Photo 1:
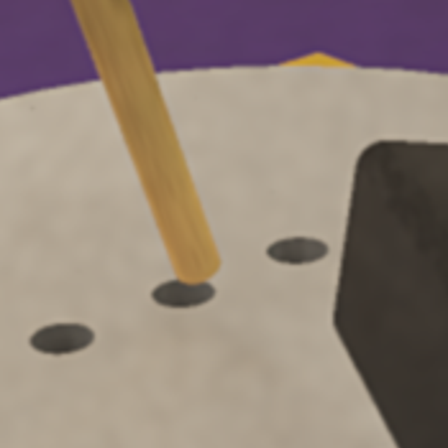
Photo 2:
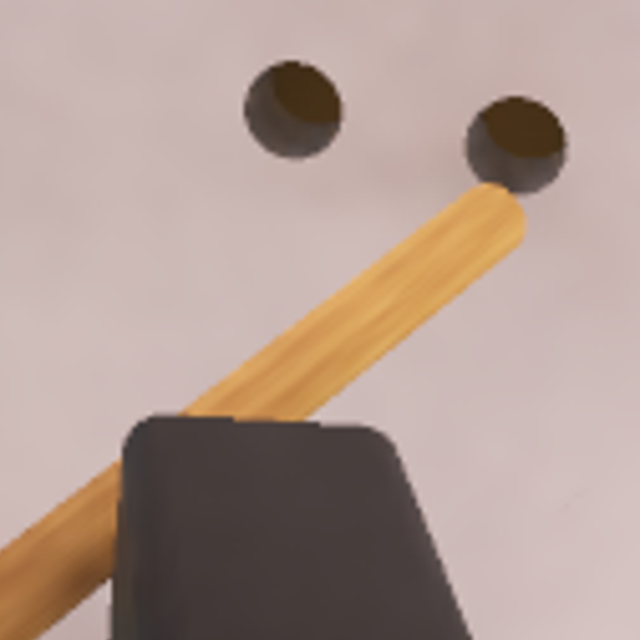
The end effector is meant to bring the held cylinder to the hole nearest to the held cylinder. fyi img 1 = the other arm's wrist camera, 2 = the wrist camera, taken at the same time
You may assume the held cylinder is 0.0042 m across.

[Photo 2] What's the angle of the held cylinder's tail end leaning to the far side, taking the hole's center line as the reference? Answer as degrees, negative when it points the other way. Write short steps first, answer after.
Tip at (496, 216)
30 mm back along its center line: (191, 457)
If it were straight, that would be at (410, 419)
The difference has a component of 142.0 px to the far side
At about 19.34 px/mm, that's 142.0 / 19.34 = 7.3 mm
Its tail end leans asin(7.3 / 30) = 14° that way, so its tip points to the near side
So: 14

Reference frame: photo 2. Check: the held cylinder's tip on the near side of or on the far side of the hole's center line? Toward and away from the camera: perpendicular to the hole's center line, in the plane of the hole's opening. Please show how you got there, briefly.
Photo 2: tip at (496, 216), hole at (515, 147)
Photo 1: tip at (198, 268), hole at (183, 293)
Let g be the gap along the axis, d the offset away from photo 2's camera, and s the offset to the right in photo 2
s ≈ 0.5 mm
In photo 2 it looks 3.9 mm out along the axis: 0.31 g + 0.95 d - 0.01 s = 3.9
In photo 1 it looks 2.0 mm out along the axis: 0.89 g - 0.43 d + 0.15 s = 2.0
Solving: g = 3.6 mm, d = 2.9 mm
So: far side

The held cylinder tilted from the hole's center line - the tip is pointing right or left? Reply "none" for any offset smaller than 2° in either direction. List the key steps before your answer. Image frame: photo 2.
Tip at (496, 216)
30 mm back along its center line: (191, 457)
If it were straight, that would be at (410, 419)
The difference has a component of 189.8 px left
At about 21.34 px/mm, that's 189.8 / 21.34 = 8.9 mm
Its tail end leans asin(8.9 / 30) = 17° that way, so its tip points right
So: right

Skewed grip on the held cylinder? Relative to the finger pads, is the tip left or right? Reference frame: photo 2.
right
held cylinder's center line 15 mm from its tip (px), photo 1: (154, 148)
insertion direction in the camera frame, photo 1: [0.12, 0.90, 0.42]
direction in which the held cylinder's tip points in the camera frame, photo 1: [0.33, 0.68, 0.66]
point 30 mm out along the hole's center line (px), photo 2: (434, 332)
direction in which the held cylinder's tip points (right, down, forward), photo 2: [0.59, -0.48, 0.65]
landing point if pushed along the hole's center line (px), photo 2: (504, 196)
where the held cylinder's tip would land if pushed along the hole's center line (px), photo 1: (201, 305)

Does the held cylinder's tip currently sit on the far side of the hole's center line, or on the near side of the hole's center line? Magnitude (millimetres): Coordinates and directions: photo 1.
near side, 2.6 mm

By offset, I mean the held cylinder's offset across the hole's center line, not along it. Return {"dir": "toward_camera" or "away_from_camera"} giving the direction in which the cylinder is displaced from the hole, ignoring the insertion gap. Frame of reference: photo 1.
{"dir": "toward_camera"}
